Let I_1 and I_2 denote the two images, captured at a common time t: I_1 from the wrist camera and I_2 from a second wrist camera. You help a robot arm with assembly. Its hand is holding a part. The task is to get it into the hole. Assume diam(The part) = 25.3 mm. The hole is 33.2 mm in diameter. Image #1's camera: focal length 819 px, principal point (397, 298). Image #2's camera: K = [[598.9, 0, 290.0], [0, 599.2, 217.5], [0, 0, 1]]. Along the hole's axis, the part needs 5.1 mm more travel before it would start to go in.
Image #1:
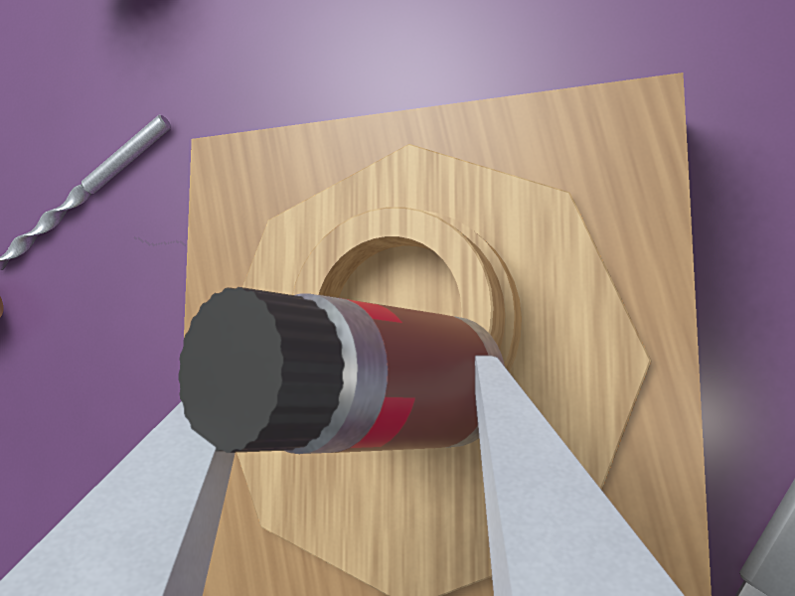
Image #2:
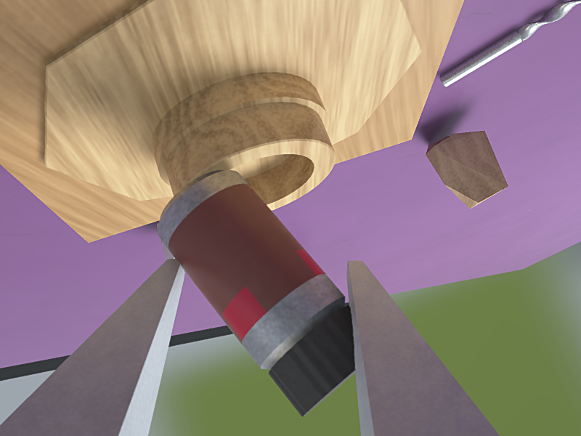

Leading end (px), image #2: (195, 200)

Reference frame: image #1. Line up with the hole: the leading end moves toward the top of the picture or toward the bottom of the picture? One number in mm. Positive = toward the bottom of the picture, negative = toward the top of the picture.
-9.8

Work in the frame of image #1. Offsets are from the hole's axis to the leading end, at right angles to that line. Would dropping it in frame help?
No
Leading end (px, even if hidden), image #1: (457, 381)
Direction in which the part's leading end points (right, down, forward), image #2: [-0.63, -0.73, 0.27]
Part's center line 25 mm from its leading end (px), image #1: (371, 376)
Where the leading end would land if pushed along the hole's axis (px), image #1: (464, 382)
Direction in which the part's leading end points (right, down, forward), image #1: [0.65, 0.11, 0.76]
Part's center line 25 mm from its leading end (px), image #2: (257, 276)
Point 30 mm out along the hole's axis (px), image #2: (293, 285)
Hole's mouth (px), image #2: (258, 185)
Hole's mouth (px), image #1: (385, 312)

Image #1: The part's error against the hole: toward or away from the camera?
Toward

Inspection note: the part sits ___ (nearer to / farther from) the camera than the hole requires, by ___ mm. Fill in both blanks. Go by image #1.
Nearer to, 20.4 mm
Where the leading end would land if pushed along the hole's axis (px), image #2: (190, 182)

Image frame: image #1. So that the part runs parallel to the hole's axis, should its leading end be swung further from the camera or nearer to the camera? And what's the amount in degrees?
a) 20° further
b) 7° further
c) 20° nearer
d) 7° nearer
a

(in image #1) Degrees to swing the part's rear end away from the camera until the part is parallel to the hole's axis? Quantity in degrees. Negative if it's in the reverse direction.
-20

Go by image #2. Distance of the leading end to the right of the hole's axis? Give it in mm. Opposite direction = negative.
-16.8

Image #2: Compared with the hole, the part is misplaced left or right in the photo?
Left
